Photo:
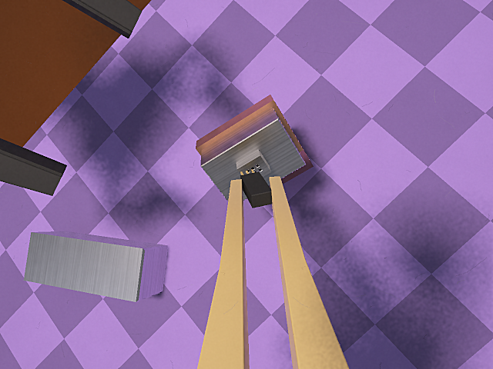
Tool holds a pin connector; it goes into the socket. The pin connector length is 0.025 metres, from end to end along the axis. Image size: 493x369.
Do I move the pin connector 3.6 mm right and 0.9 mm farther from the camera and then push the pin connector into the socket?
Not yet. Swing the pin connector's tail end 10° left, pivoting on its tip. Turn it 26° counterclockwise, as seen from its tail end. Then make that move, and slide it straight in.

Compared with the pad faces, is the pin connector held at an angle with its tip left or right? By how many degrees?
Left, 14°

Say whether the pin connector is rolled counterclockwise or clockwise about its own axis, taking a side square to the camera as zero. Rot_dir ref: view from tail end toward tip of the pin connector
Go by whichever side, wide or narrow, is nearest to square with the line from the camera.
Clockwise
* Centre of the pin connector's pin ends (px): (246, 173)
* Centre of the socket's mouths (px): (254, 170)
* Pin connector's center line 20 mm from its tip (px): (258, 194)
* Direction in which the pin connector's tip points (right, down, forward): [-0.24, -0.43, 0.87]
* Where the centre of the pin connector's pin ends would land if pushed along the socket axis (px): (246, 170)
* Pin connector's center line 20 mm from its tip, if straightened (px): (250, 195)
